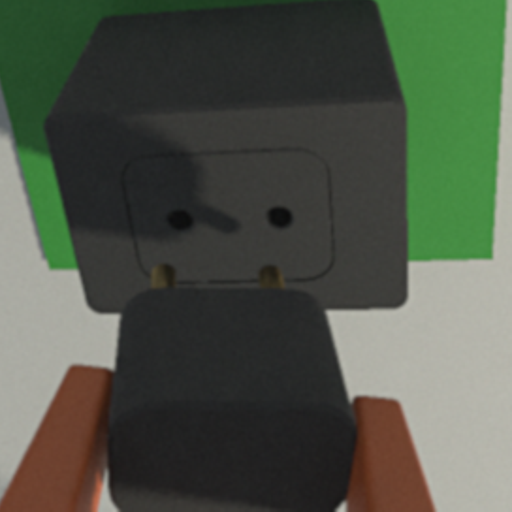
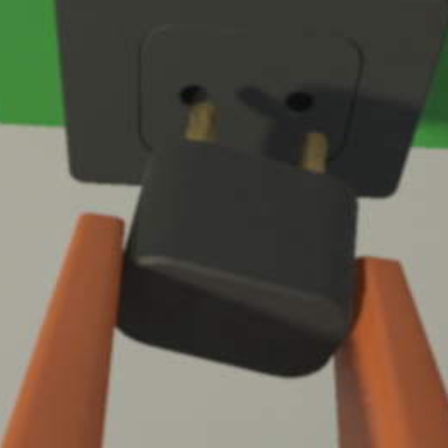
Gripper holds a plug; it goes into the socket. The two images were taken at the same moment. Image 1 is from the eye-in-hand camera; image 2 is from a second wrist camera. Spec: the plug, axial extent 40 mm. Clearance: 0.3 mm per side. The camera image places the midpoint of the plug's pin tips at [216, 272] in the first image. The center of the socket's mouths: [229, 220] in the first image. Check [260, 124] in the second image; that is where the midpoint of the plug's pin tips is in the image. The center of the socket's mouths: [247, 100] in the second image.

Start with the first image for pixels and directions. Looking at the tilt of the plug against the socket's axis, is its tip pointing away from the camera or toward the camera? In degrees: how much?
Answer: away, 4.1°

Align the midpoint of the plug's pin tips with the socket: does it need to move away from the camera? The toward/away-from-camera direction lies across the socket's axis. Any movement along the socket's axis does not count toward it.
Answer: no

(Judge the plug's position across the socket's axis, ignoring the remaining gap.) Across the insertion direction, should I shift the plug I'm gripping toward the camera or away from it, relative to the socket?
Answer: I should shift it toward the camera.

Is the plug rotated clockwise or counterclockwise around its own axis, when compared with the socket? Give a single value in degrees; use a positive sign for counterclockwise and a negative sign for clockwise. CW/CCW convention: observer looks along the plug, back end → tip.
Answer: -9.0

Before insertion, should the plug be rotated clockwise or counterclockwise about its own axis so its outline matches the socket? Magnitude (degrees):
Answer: counterclockwise, 9.0°
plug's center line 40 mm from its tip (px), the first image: [231, 468]
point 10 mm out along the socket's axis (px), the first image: [225, 255]
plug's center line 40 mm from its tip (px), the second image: [226, 323]
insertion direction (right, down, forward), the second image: [0.00, -0.75, 0.67]
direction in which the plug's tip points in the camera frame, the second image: [0.14, -0.76, 0.63]
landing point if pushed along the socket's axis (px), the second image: [259, 85]
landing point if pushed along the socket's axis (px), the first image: [221, 235]

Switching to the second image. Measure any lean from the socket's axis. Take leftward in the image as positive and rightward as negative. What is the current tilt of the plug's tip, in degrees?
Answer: -8.1°

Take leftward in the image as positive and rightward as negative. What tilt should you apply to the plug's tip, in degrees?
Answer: 8.1°
